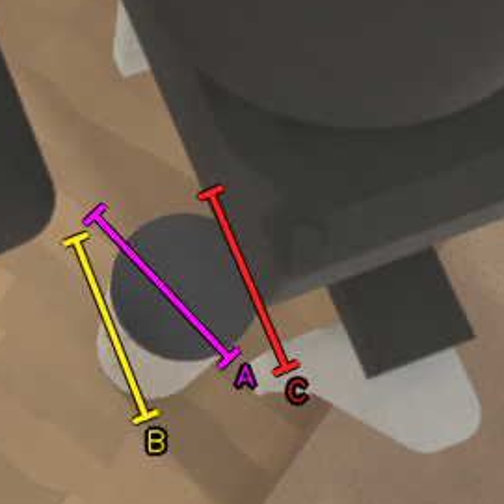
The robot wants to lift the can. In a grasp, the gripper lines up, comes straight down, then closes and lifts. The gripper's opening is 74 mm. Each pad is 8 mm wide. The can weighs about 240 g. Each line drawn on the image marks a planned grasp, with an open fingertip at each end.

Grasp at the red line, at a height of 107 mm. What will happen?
It slips out as the fingers close.
